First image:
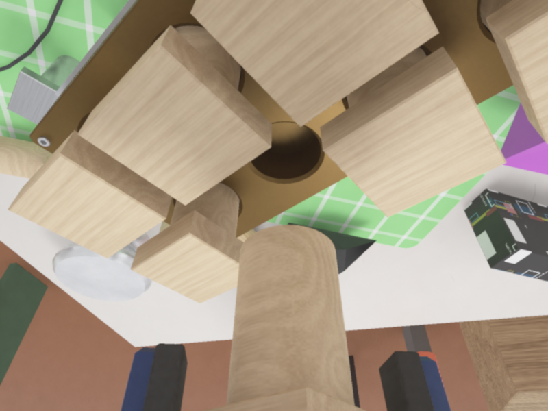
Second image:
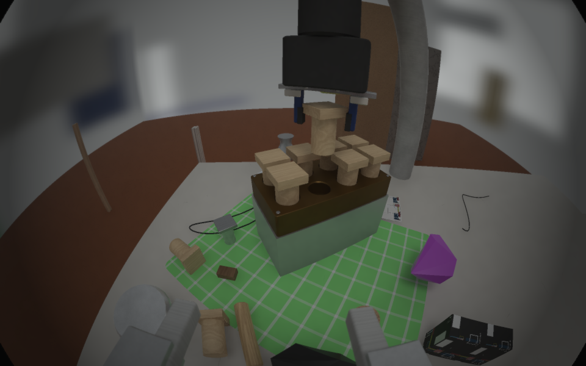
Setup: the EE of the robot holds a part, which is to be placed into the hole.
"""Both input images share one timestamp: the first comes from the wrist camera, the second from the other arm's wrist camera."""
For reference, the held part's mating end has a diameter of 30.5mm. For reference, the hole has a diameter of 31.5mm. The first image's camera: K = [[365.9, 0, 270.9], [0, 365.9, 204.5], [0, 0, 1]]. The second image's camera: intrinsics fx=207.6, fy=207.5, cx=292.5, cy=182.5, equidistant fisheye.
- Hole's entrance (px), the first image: [284, 155]
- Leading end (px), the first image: [287, 255]
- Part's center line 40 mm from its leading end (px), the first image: [289, 388]
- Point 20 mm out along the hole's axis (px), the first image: [284, 187]
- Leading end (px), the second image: [322, 150]
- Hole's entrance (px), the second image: [319, 187]
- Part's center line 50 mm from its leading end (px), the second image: [324, 112]
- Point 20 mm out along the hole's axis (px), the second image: [320, 175]
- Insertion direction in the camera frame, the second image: [0.01, 0.84, 0.54]
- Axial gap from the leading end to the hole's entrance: 54.5 mm
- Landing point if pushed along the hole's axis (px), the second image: [320, 186]
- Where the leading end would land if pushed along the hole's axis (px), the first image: [285, 148]

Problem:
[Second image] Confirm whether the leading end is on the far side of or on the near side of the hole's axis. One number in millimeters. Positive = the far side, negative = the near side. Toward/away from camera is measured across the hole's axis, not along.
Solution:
+3.7

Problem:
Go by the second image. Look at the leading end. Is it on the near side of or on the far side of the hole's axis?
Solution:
Far side

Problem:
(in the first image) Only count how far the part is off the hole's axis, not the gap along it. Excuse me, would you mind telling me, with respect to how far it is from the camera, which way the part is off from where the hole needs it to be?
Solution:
Too near the camera

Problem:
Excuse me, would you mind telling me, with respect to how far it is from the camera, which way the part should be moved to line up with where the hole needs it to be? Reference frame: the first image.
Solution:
Farther from the camera
